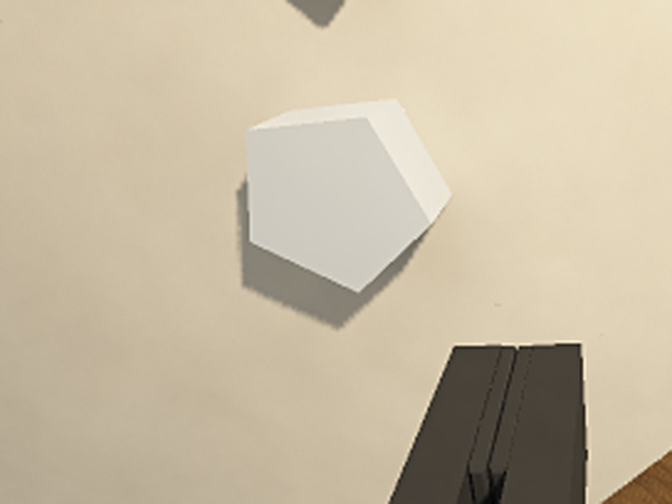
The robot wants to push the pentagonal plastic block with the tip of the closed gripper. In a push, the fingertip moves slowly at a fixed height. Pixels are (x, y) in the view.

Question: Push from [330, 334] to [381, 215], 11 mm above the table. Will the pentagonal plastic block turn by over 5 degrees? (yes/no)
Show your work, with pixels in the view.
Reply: In the view, it goes mostly up.
The center of mass is at [348, 190]. Projected to the push's height, it's at [353, 185].
The push's line passes right of the center of mass.
Pushing up, right of the center of mass, turns it counterclockwise.
Answer: yes
